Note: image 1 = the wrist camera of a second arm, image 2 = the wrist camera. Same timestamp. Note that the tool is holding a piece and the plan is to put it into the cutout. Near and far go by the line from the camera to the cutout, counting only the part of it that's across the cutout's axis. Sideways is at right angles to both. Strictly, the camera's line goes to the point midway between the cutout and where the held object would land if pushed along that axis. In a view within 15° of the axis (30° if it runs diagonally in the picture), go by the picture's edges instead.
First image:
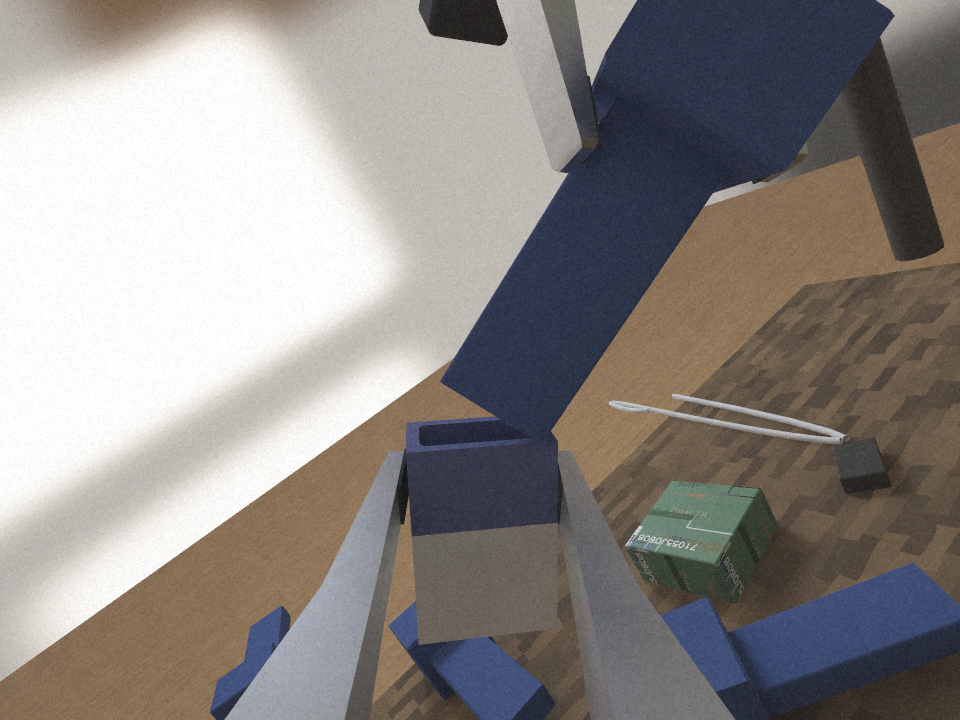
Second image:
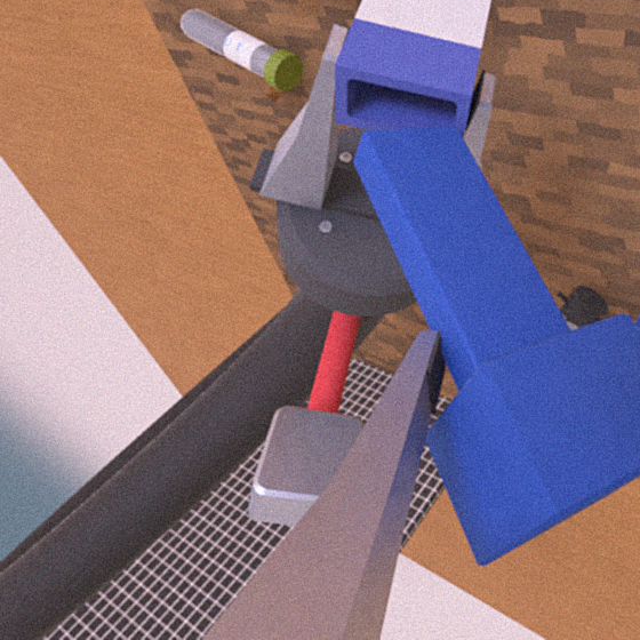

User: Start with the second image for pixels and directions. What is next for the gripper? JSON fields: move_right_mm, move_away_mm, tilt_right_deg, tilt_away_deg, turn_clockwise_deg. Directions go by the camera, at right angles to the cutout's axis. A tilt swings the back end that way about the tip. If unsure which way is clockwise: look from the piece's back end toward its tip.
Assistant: {"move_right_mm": -4.0, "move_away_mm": -4.4, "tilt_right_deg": -33, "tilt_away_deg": 0, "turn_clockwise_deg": -12}
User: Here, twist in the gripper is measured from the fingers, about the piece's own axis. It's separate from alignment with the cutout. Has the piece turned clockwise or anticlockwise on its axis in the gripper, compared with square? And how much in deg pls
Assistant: 29° clockwise
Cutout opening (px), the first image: [477, 431]
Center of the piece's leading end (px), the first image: [492, 406]
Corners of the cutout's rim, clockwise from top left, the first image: [418, 425], [529, 417], [541, 437], [419, 446]
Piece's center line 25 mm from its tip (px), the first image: [547, 321]
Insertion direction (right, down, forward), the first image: [0.03, 0.97, 0.24]
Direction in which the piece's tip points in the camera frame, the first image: [-0.52, 0.83, 0.20]
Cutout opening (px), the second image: [401, 109]
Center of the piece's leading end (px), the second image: [406, 144]
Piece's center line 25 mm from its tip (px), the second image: [441, 213]
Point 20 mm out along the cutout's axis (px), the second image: [386, 159]
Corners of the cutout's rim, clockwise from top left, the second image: [347, 77], [458, 102], [451, 139], [347, 117]
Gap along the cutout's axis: 8.2 mm
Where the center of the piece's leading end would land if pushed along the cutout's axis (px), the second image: [412, 124]
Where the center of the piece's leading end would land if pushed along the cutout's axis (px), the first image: [493, 437]
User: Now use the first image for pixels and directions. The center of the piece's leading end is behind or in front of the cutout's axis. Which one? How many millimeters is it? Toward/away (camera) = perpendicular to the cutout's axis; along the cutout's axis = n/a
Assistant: 4.5 mm in front
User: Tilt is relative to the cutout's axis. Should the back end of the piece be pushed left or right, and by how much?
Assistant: Left, 33°
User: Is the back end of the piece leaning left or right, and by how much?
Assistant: Right, 33°
